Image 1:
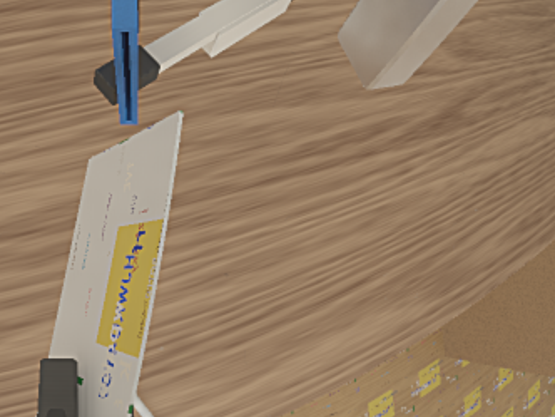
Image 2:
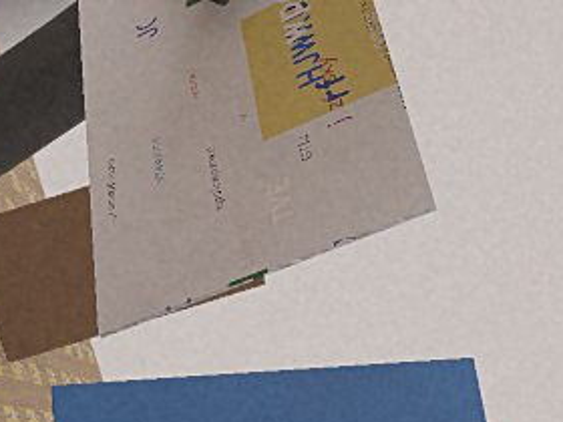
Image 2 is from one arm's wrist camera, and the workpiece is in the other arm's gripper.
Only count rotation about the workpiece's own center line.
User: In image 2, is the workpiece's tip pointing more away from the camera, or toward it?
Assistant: Toward

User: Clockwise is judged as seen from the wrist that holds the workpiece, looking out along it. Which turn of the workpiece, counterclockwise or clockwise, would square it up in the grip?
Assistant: Counterclockwise
